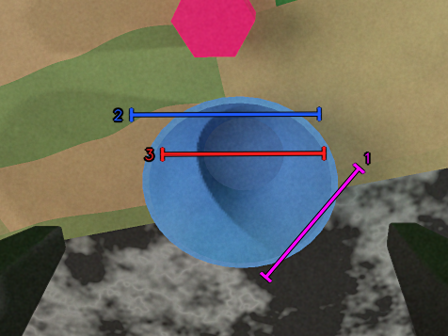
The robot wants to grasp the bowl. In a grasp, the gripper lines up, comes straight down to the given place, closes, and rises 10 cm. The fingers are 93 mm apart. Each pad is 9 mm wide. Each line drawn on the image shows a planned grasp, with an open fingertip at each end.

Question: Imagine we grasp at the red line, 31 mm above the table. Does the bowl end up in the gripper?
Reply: No.
